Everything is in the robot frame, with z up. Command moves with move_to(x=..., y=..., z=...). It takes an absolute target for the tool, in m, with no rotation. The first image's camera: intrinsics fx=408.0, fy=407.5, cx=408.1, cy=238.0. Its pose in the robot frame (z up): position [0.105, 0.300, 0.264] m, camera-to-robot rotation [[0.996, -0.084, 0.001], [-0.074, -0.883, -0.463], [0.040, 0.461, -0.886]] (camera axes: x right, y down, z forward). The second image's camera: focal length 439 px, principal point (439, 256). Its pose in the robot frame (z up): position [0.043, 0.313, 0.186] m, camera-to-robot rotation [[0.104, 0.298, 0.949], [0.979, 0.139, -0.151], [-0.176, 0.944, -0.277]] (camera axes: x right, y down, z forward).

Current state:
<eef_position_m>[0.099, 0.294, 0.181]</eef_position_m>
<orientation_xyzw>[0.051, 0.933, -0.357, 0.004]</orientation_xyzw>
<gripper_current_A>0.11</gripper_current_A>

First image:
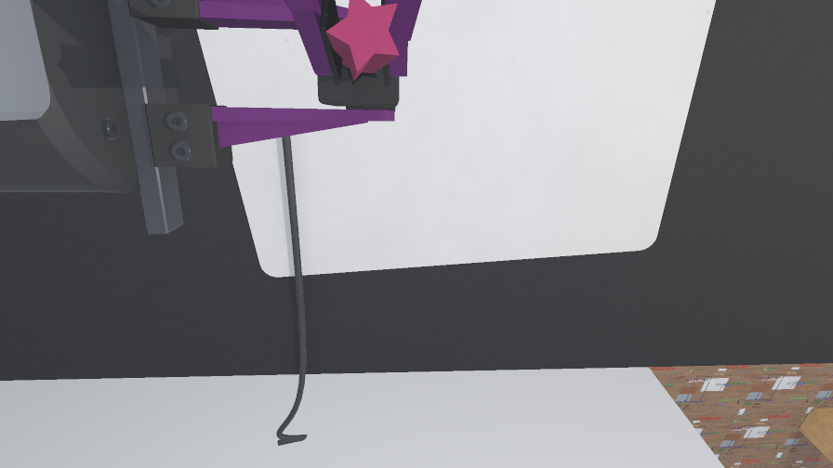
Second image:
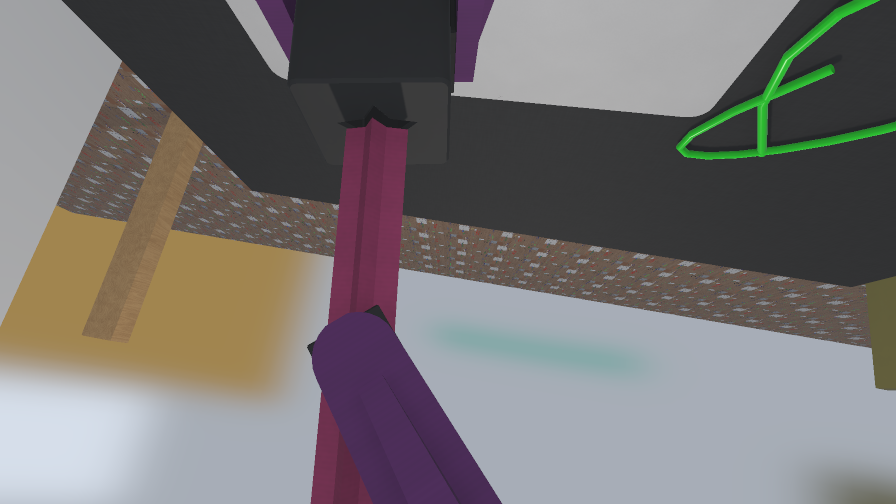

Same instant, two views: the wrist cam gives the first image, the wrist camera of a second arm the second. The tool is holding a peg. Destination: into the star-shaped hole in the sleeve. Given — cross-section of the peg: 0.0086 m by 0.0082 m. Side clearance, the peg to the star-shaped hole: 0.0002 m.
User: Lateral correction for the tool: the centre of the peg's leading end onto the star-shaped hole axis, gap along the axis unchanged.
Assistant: move_to(x=0.099, y=0.294, z=0.181)
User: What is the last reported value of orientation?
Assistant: [0.051, 0.933, -0.357, 0.004]
